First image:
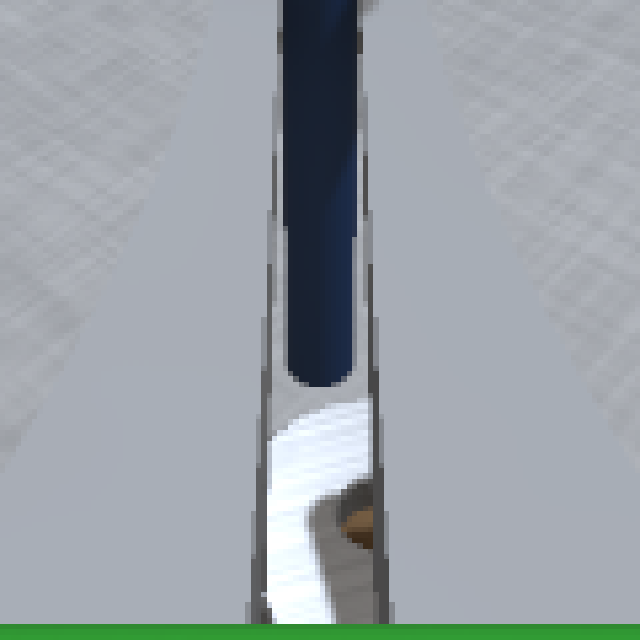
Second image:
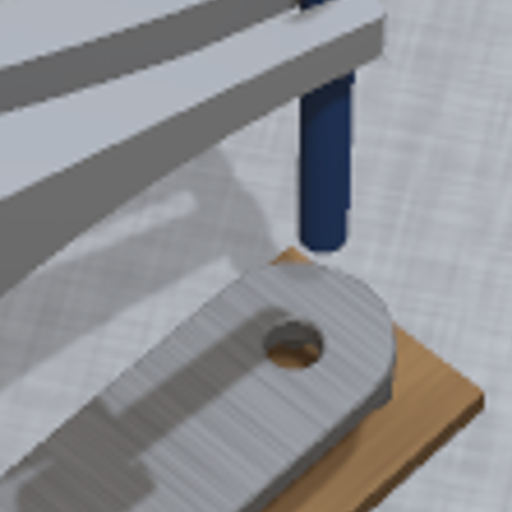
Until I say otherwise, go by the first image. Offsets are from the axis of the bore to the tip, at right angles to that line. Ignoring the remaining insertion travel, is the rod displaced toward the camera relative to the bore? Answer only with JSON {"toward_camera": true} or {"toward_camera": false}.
{"toward_camera": false}
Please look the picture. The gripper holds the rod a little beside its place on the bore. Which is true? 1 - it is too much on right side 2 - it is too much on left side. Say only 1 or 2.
2
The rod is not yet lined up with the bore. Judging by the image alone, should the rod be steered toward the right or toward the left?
Toward the right
